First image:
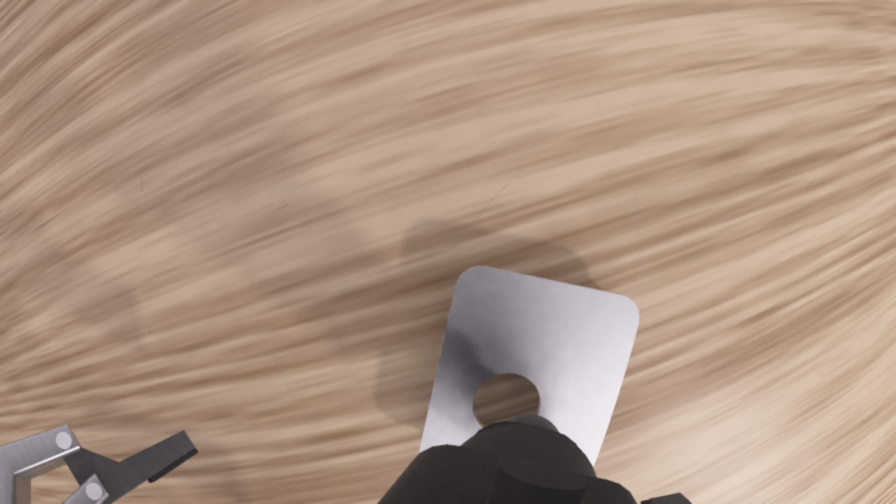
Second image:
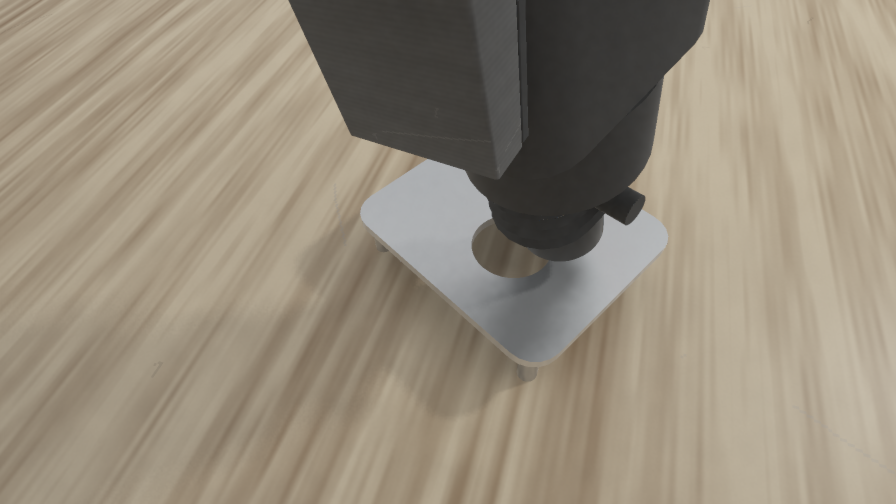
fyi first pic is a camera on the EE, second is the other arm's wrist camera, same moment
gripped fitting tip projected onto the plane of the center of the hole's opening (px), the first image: (524, 433)
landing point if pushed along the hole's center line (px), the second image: (556, 246)
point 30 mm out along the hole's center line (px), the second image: (521, 156)
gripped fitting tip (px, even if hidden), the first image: (528, 444)
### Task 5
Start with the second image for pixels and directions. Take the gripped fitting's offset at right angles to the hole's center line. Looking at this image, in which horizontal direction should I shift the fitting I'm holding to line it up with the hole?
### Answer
To the left.
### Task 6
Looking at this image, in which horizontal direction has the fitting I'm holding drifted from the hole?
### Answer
To the right.
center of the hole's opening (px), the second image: (511, 245)
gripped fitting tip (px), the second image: (560, 227)
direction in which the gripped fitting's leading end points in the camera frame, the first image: [0.23, 0.04, 0.97]
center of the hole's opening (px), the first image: (506, 405)
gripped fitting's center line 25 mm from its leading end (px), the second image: (555, 161)
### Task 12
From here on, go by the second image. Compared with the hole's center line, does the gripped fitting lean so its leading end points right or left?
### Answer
right
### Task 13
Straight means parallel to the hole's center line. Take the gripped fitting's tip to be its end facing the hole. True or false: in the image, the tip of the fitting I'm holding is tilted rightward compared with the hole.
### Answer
True
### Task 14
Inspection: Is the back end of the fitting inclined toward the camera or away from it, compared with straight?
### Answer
The back end is inclined 9° toward the camera.
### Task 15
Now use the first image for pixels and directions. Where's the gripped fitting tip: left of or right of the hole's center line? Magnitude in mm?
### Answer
2.8 mm right
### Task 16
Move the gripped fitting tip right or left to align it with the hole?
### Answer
left
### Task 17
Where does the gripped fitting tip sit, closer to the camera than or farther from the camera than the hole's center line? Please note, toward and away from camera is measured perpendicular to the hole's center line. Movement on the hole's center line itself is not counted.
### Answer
farther
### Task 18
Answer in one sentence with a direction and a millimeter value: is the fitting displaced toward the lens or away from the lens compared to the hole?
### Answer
It is displaced 11.0 mm away from the lens.
